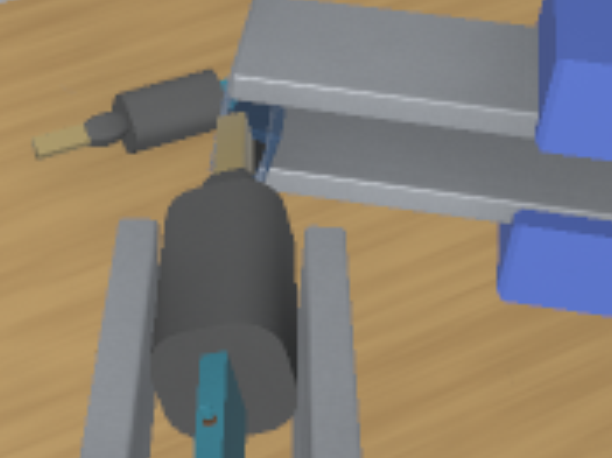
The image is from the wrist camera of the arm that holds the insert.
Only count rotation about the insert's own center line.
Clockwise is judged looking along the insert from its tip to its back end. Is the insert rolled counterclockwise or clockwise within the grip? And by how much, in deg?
16° clockwise
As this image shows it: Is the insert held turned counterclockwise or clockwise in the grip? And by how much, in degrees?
16° counterclockwise
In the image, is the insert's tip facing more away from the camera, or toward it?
Away
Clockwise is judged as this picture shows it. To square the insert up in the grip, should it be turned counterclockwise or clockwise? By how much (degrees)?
16° clockwise
